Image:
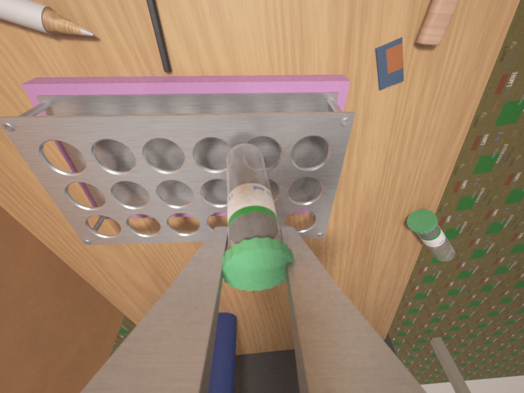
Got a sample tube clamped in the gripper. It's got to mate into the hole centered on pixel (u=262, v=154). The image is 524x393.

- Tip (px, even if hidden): (244, 159)
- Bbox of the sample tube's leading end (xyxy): [228, 144, 260, 172]
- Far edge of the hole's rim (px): (262, 170)
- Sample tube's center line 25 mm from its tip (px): (247, 180)
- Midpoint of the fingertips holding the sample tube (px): (254, 229)
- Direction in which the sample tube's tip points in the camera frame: [-0.12, -0.64, 0.76]
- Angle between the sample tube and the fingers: 12 degrees
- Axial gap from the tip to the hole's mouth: 7.8 mm
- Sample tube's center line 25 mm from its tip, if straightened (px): (244, 180)
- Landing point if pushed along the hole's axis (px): (245, 153)

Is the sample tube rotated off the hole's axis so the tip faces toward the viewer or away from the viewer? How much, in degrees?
0 degrees

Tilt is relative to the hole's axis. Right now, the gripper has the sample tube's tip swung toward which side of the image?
Left

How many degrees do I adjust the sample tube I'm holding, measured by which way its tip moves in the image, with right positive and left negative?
4°

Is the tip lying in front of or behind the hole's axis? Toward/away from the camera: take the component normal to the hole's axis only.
In front

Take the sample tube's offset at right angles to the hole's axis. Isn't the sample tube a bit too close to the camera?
Yes
